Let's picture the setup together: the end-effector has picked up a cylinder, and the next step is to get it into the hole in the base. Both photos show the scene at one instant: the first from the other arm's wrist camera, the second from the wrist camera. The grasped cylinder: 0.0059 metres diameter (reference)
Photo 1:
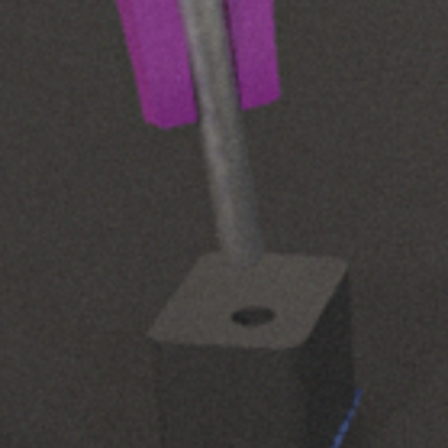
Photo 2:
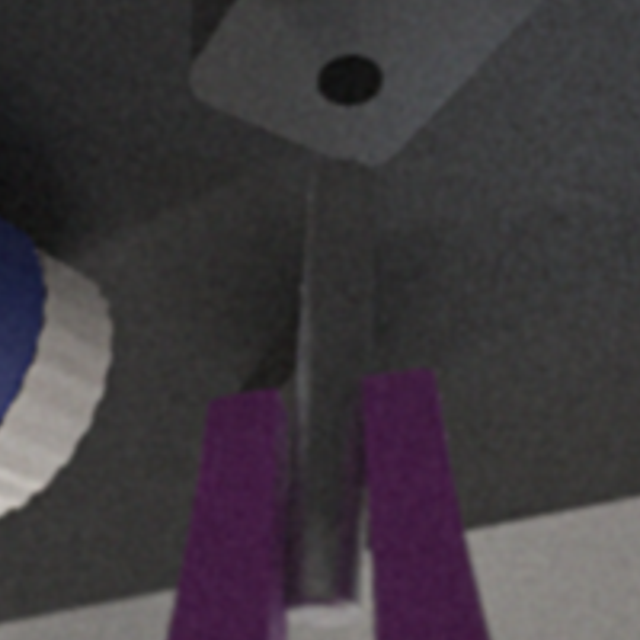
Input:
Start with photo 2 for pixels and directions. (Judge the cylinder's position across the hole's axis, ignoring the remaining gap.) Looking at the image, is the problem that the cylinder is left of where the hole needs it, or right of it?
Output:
It's left of it.

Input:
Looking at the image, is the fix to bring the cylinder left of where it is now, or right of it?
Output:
The fix is to bring it right.

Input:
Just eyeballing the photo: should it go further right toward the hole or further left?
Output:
It should go further right.

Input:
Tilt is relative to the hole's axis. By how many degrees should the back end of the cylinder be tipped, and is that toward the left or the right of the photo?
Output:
5°, toward the right.

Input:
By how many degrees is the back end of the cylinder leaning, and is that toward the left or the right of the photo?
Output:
5°, toward the left.

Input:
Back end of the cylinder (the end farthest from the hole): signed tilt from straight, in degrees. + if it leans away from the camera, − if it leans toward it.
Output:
3°

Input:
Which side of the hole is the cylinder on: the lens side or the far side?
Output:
the far side

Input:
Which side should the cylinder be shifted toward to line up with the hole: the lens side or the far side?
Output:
the lens side
